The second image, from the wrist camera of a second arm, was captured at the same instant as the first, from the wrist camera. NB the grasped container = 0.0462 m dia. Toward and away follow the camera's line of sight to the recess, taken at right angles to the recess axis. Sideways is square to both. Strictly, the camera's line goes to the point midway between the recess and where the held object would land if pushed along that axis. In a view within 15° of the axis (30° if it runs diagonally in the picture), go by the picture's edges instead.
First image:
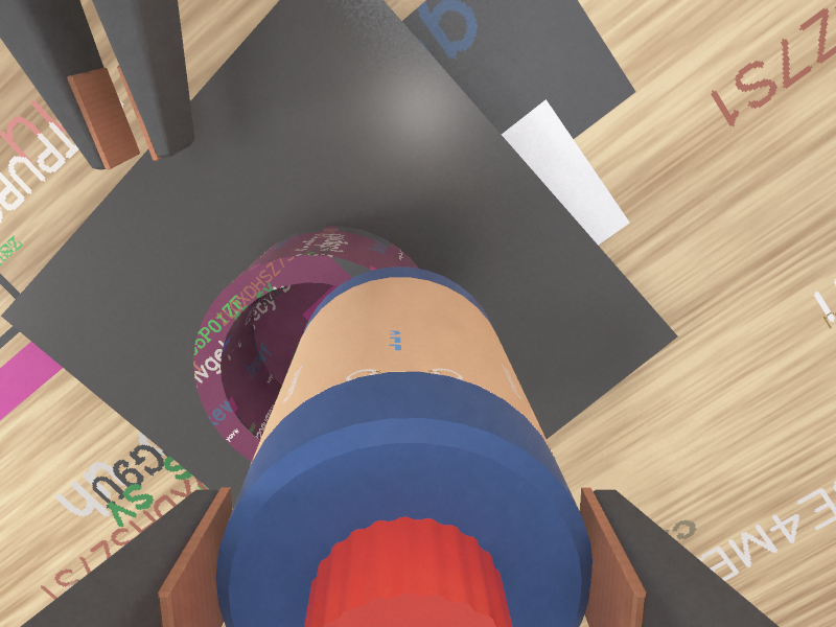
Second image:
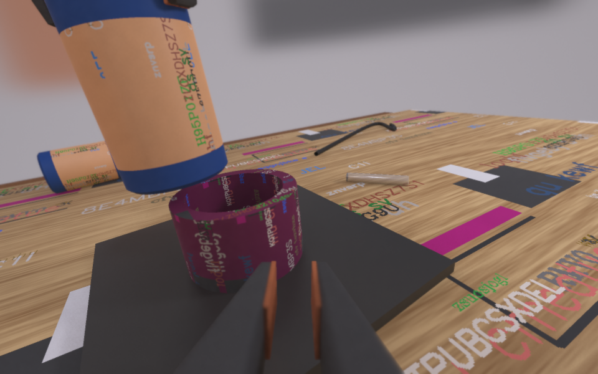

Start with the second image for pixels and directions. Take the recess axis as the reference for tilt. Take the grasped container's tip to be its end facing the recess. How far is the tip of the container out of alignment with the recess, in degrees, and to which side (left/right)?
3 degrees, right
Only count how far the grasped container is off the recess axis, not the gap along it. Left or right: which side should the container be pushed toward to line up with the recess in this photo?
right
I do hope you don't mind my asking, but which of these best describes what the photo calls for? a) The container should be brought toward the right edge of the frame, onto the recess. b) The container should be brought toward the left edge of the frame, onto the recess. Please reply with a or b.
a
